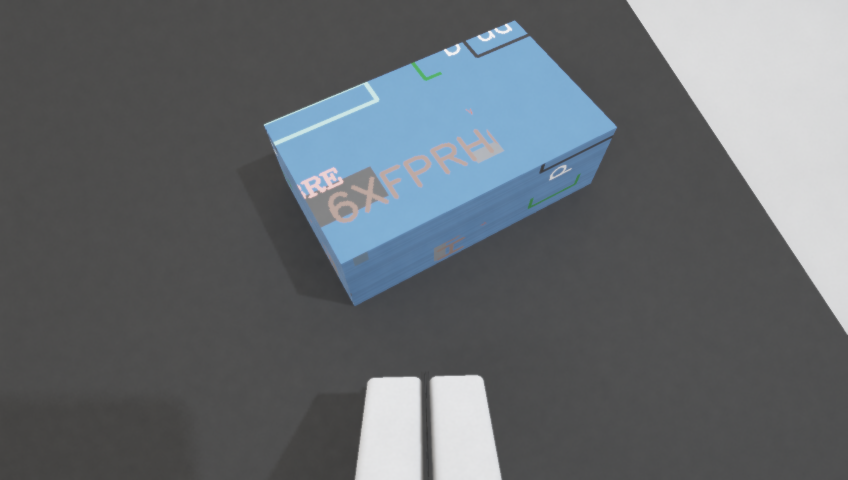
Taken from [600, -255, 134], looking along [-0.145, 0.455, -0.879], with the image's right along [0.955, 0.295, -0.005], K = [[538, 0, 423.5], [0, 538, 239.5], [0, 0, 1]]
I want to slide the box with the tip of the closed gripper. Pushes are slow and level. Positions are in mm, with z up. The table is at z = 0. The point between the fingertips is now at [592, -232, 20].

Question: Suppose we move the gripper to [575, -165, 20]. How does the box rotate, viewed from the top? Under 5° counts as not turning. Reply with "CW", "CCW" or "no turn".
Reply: CW
